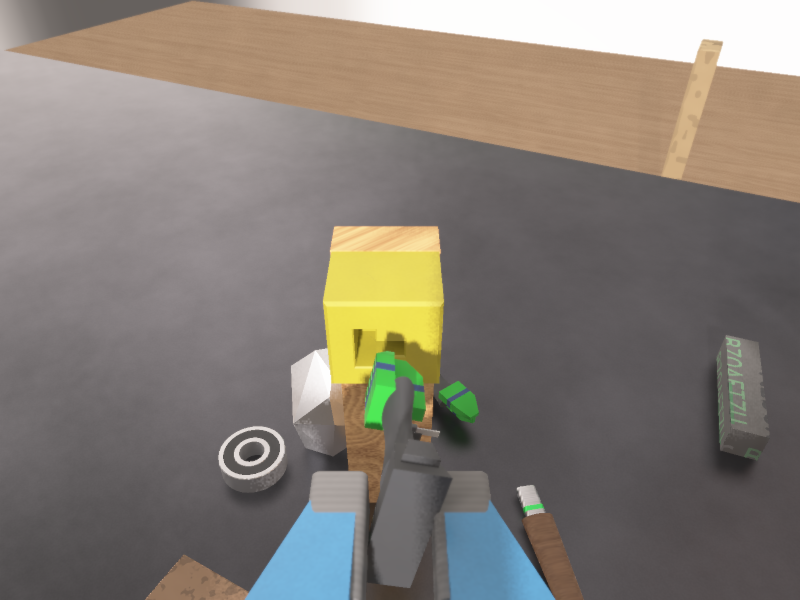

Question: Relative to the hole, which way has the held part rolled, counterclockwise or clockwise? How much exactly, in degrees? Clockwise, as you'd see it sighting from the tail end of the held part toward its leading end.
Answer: clockwise, 14°

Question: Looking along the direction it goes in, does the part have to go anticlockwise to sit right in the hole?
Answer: Yes

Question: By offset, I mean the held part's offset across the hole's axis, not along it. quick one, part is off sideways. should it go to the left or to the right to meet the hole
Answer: to the left

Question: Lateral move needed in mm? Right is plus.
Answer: -4.5 mm

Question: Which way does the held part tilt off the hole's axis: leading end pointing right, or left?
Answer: left

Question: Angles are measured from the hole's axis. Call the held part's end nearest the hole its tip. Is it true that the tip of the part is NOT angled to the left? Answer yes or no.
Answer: no

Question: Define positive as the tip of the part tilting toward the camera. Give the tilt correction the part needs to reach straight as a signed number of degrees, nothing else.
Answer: 8

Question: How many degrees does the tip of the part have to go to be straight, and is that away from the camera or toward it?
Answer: 8°, toward the camera

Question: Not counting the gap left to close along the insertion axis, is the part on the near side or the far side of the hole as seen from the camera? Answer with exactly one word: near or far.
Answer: near

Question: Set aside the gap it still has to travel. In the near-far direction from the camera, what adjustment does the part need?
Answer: Move it farther from the camera.

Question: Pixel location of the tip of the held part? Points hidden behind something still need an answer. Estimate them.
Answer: [395, 361]

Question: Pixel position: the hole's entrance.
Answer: [379, 349]

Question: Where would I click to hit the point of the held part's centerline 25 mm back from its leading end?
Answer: [397, 425]

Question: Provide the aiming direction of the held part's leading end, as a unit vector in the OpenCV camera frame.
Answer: [-0.03, -0.49, 0.87]

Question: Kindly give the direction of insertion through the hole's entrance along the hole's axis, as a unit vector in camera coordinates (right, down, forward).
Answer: [0.00, -0.61, 0.79]

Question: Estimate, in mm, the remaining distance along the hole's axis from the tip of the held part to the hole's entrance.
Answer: 16.8 mm

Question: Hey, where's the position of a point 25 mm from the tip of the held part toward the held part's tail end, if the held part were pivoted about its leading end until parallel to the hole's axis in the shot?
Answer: [394, 436]

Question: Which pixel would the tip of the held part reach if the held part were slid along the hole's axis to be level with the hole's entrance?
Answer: [395, 320]

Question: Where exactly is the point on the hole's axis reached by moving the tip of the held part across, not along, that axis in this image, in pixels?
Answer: [377, 390]
